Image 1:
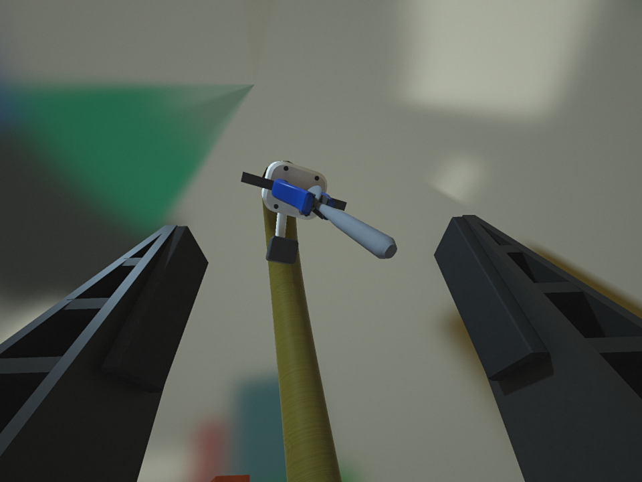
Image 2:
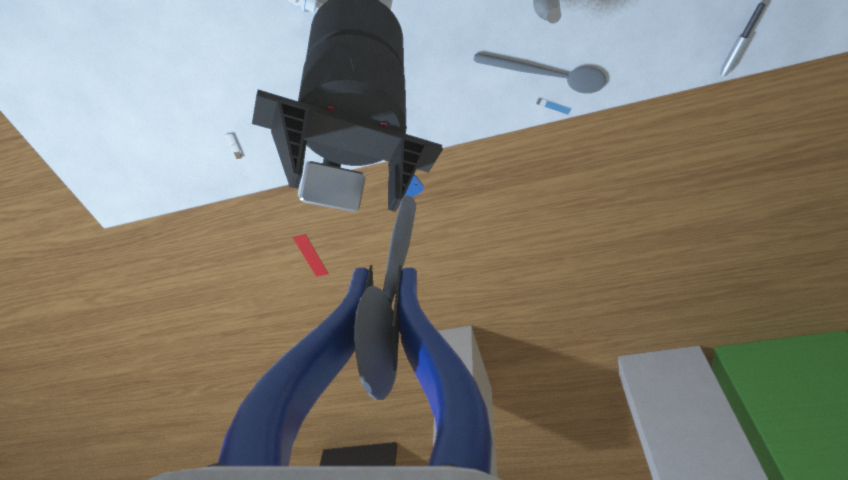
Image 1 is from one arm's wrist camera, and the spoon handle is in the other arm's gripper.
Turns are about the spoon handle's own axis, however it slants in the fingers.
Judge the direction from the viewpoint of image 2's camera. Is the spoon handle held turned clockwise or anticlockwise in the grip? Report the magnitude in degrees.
18.4° anticlockwise
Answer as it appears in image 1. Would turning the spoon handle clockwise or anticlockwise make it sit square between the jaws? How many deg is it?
18.4° anticlockwise
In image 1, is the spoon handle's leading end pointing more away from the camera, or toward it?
toward
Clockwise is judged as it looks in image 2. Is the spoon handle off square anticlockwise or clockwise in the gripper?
anticlockwise
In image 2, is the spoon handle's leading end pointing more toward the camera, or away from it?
away
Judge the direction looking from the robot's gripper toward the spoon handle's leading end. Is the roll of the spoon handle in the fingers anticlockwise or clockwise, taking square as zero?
anticlockwise
